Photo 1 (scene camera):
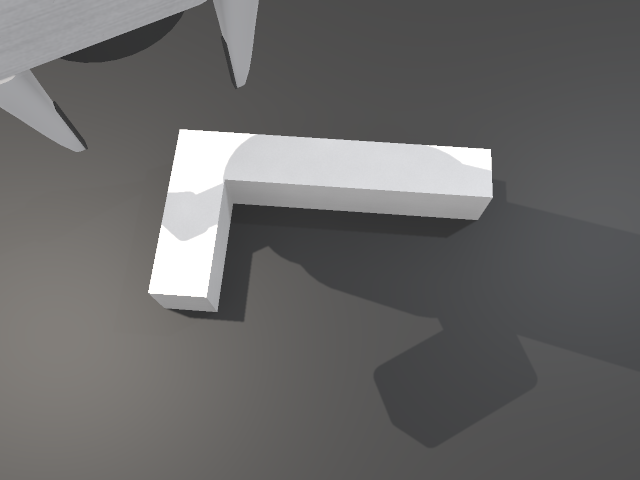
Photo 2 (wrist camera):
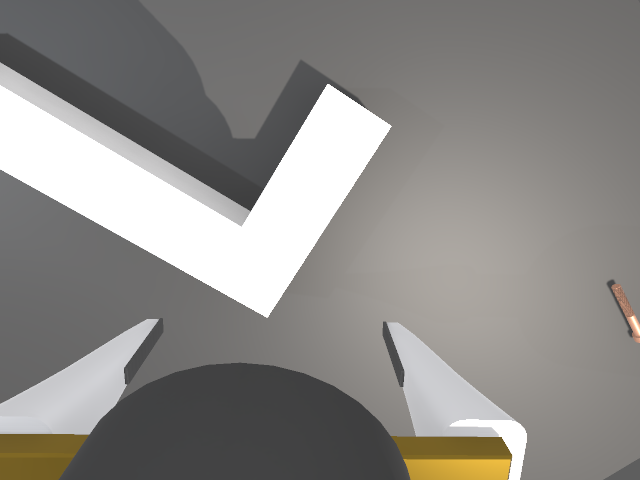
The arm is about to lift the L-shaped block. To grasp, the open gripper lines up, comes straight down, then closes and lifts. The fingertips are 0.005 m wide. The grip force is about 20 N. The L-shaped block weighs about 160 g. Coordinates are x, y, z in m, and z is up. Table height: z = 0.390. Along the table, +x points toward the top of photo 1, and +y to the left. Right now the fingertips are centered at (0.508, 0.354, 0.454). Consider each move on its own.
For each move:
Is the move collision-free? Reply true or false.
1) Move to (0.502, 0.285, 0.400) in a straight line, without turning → false
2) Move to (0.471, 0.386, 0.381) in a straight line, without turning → false
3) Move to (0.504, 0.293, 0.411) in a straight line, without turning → false
